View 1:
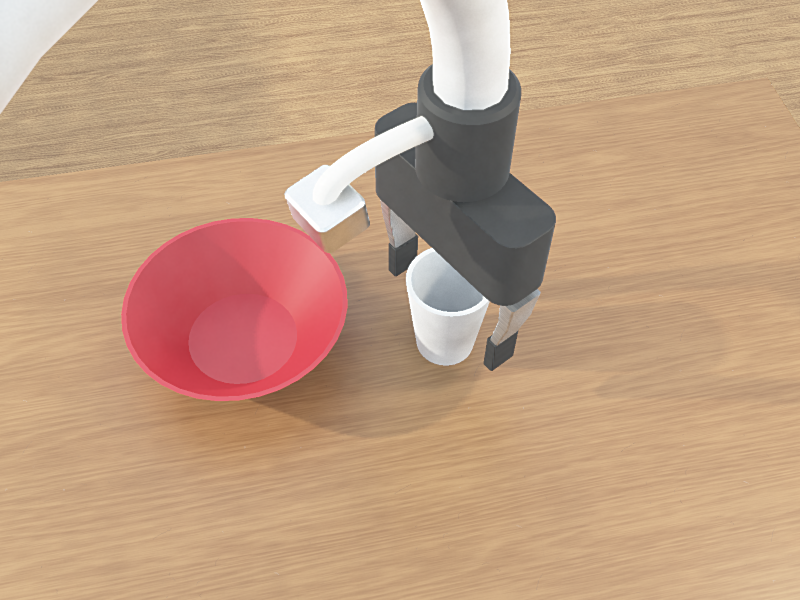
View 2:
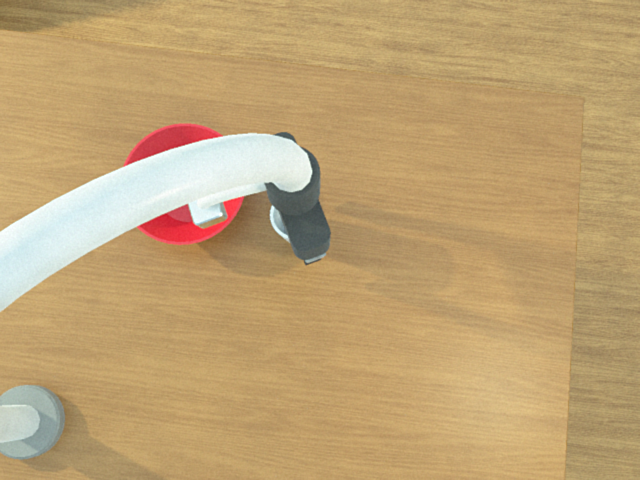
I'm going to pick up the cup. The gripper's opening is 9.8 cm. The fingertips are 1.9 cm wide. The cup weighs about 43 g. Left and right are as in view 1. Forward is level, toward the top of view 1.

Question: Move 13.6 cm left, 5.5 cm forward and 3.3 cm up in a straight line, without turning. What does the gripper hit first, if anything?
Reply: The cup
